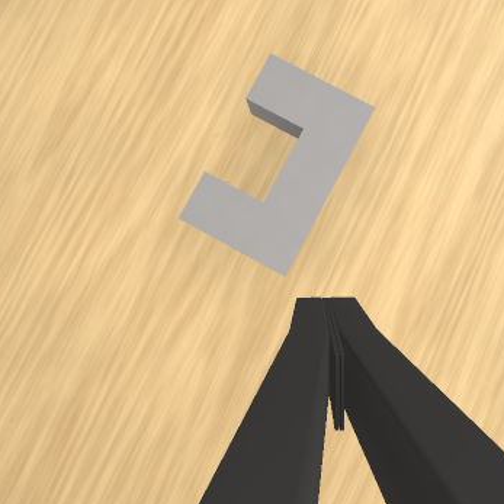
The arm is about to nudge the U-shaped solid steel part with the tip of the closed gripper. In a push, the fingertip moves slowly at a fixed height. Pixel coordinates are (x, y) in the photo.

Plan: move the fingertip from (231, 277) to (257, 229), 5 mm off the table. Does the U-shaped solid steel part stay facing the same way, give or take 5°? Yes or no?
Yes
